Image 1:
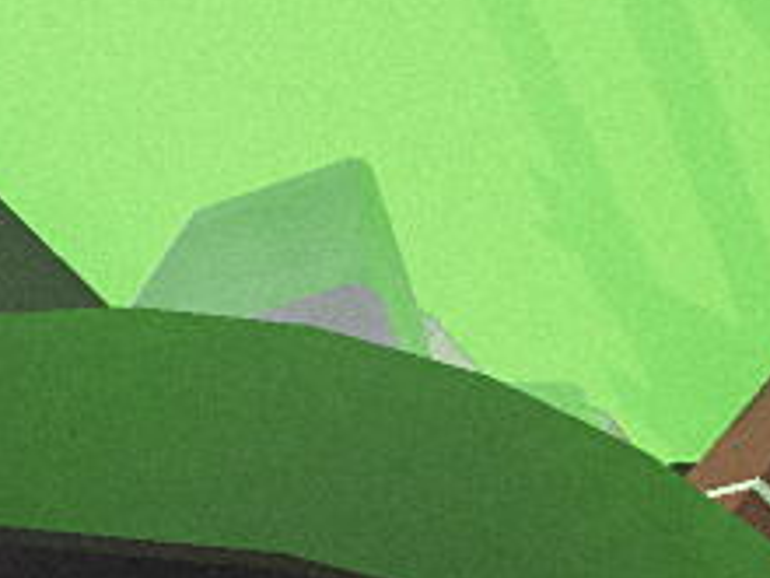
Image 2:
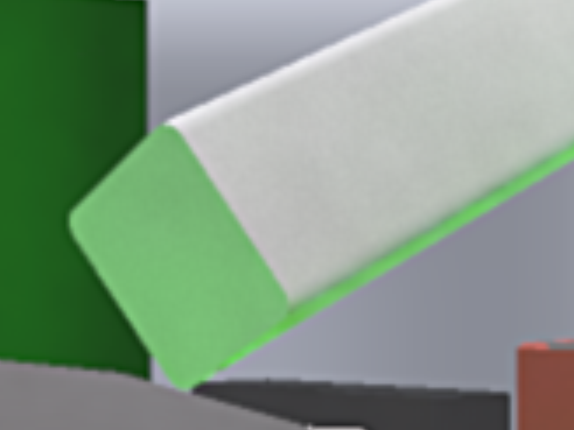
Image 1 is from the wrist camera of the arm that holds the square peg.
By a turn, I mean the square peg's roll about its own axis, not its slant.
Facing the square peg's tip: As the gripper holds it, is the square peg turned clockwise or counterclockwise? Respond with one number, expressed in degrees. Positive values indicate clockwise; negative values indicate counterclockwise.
20
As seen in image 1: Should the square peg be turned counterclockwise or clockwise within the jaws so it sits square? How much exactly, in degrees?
Clockwise, 20 deg
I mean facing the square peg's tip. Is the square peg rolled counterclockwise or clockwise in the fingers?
Clockwise
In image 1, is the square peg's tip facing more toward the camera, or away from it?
Away
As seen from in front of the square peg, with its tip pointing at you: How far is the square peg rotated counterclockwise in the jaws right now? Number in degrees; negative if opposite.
-20
